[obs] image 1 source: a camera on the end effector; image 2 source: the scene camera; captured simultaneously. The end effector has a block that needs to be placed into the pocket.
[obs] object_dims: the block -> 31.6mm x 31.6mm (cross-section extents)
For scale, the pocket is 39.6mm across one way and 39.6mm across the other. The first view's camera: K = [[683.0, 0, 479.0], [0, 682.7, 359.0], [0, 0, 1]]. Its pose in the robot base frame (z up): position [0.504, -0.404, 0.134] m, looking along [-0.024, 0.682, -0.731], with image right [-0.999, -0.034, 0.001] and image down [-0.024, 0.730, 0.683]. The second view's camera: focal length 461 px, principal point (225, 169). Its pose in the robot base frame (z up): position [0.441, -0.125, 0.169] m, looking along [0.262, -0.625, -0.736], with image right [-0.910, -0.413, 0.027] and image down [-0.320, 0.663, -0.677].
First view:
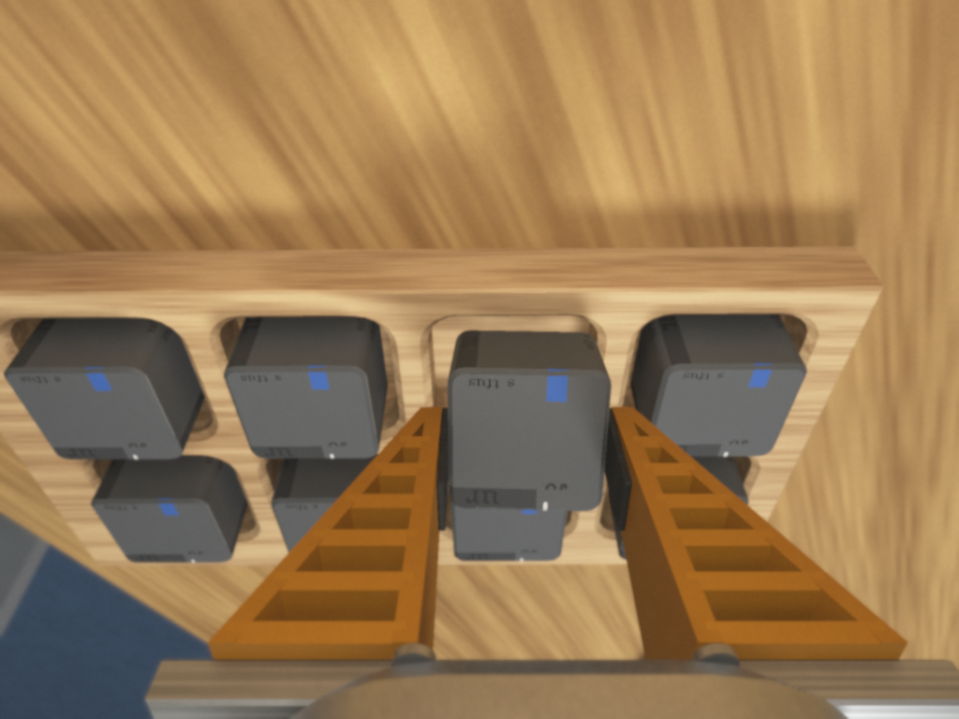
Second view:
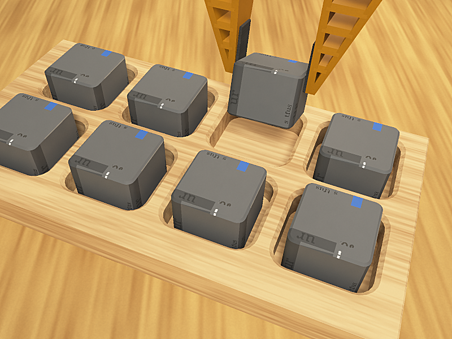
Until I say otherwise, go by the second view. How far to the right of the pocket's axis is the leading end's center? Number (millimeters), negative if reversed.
3.4
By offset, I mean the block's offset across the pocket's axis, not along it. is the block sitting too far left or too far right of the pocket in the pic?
too far right
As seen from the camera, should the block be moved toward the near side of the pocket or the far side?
near
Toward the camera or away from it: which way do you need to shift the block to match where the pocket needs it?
Toward
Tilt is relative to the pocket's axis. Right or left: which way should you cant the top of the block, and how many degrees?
Left, 3.7 degrees
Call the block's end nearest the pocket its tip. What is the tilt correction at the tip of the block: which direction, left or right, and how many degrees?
Right, 3.7°
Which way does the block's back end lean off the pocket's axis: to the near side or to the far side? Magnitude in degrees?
Far side, 21.8°
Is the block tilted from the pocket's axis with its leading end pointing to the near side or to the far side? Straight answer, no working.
Near side
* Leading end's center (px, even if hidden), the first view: (524, 394)
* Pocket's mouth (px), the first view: (511, 383)
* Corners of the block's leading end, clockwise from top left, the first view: (459, 332), (592, 335), (584, 452), (460, 449)
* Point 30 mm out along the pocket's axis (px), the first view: (516, 483)
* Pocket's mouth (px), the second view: (257, 128)
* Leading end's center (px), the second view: (266, 113)
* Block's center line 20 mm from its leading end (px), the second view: (273, 72)
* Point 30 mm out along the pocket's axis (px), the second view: (262, 78)
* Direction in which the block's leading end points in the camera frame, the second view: [-0.13, 0.89, 0.44]
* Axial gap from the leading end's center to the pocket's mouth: 7.7 mm
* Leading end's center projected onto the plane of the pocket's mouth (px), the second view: (265, 125)
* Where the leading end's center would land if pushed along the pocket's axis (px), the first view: (522, 371)
